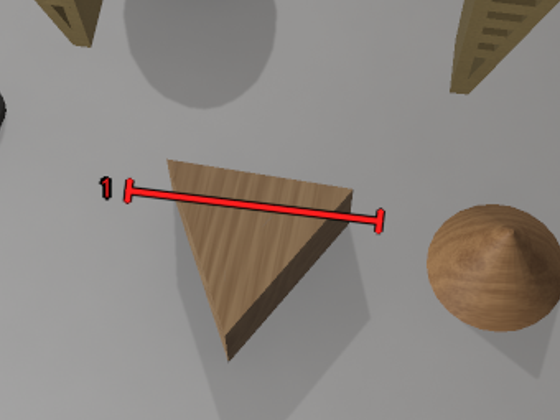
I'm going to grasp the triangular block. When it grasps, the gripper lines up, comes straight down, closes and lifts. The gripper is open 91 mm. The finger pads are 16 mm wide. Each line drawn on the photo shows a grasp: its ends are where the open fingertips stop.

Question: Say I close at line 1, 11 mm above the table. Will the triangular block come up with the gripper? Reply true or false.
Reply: true
